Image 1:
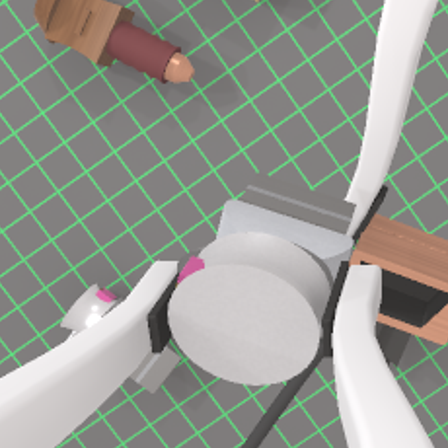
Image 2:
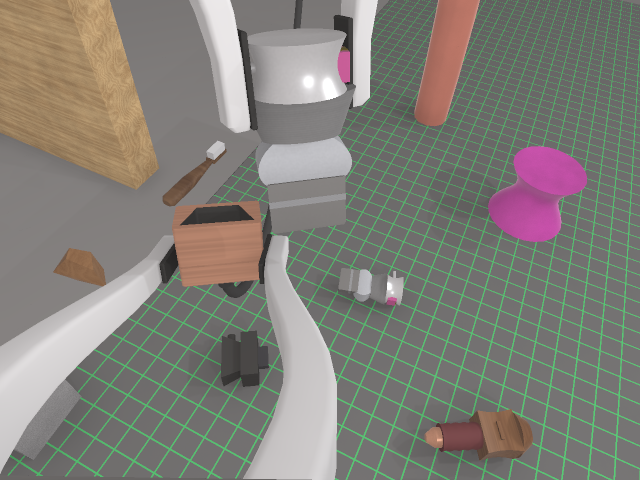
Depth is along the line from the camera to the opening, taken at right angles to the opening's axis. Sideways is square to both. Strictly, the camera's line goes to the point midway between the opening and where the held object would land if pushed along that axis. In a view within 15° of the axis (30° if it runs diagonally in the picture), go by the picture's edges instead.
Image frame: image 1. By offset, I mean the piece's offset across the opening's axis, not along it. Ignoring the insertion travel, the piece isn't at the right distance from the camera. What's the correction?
Move it farther from the camera.

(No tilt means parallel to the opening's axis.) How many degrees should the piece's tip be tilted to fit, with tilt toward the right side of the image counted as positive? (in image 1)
3°

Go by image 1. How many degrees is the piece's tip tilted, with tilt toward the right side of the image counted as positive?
-3°

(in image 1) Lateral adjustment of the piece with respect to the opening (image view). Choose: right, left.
Right

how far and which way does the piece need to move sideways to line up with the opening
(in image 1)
30 mm right

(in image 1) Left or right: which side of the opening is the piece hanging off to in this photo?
left

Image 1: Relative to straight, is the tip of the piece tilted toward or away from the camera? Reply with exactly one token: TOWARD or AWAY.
AWAY
